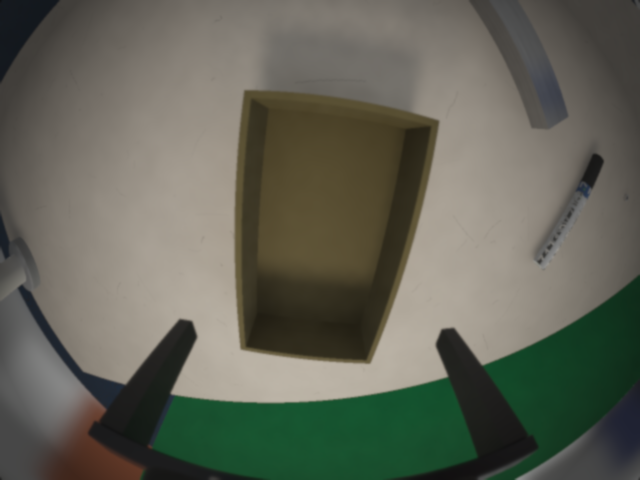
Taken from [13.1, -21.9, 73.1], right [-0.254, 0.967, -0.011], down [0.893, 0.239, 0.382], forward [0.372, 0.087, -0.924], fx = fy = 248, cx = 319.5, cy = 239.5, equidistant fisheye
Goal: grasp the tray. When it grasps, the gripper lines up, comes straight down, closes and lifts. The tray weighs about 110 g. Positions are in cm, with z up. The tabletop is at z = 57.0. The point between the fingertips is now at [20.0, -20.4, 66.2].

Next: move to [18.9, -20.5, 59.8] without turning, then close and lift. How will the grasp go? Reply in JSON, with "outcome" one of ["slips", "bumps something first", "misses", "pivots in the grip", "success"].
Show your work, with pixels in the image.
Open fingertips: [237, 244] and [405, 249]
Their height above the table: 2.8 cm
Way in: clear.
The fingers overlap it by 1.5 cm from their tips.
Width at the pads: 9.6 cm
Once gripped, the pads press on it about 5° from head-on.
Weight: about 110 g
Center of mass: [321, 239], 0.3 cm horizontally from the middle of where it's gripped
The pads can hold that.
Answer: {"outcome": "success"}

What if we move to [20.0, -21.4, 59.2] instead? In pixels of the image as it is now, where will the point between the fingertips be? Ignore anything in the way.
[302, 254]

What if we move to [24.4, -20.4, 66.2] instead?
[294, 395]

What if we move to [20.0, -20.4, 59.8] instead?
[318, 263]

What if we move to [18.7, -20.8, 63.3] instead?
[315, 272]

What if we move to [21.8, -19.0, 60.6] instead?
[333, 299]

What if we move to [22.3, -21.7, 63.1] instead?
[283, 322]

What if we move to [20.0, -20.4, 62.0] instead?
[318, 283]

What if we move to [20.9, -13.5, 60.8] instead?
[416, 304]
